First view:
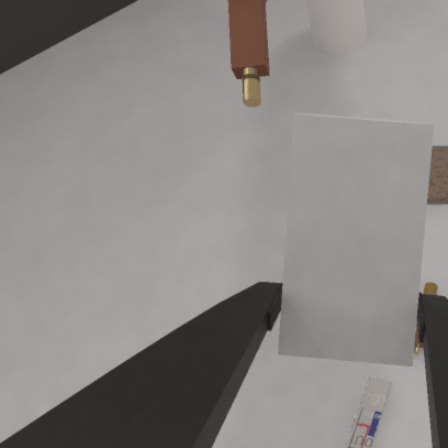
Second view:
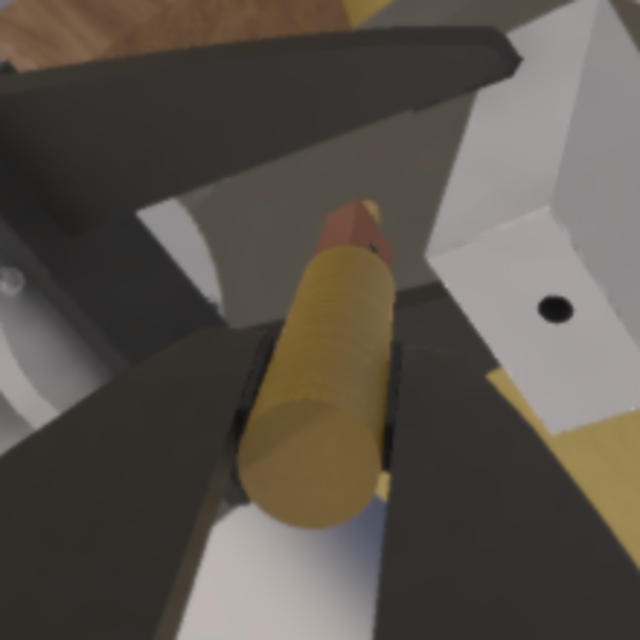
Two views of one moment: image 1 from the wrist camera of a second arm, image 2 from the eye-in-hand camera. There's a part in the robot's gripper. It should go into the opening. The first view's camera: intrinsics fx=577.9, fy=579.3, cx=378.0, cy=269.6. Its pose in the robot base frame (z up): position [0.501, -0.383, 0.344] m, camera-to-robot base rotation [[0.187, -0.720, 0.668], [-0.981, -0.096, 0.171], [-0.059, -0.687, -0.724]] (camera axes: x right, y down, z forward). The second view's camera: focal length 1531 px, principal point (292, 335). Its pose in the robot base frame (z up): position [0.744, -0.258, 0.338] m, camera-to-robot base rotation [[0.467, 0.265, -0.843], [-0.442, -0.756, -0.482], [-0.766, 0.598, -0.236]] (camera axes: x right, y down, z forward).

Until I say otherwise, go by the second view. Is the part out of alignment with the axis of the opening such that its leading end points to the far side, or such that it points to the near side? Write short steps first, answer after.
Leading end at (364, 215)
50 mm back along its center line: (325, 389)
If it were straight, that would be at (238, 536)
The difference has a component of 139.1 px to the near side
At about 8.15 px/mm, that's 139.1 / 8.15 = 17.1 mm
Its back end leans asin(17.1 / 50) = 20° that way, so its leading end points to the far side
=> Far side
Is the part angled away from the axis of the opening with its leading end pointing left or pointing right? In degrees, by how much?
5 degrees left
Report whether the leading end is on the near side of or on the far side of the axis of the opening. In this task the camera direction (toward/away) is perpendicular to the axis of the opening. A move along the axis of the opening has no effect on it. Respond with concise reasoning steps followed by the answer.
The second view: leading end at (364, 215), opening at (555, 309)
The first view: leading end at (252, 103), opening at (356, 124)
Let g be the gap along the axis, d the offset away from the second view's camera, and s the offset to the right in the second view
s ≈ -23.6 mm
In the second view it looks -6.1 mm out along the axis: 0.62 g + 0.78 d + 0.08 s = -6.1
In the first view it looks 2.3 mm out along the axis: 0.99 g + 0.12 d - 0.1 s = 2.3
Solving: g = 0.7 mm, d = -5.9 mm
=> Near side
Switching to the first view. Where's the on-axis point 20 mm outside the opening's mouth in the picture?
(363, 33)
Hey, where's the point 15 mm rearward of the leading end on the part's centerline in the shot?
(249, 38)
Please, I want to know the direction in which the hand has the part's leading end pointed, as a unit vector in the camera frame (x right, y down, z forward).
[0.10, 0.97, -0.22]
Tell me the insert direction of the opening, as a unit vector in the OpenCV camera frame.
[-0.08, 0.99, 0.09]
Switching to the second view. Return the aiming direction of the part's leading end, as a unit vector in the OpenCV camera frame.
[0.11, -0.36, 0.93]
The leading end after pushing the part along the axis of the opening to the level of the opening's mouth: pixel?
(365, 211)
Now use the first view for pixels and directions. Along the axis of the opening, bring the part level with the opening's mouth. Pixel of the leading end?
(252, 106)
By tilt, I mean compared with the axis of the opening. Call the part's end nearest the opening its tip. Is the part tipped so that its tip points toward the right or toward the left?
Its tip points toward the right.
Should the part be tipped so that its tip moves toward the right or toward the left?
Its tip should move toward the left.
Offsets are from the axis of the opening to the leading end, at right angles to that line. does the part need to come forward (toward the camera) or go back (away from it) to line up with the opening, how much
back, 9.0 mm
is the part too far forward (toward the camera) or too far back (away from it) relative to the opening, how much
too far forward, 9.0 mm
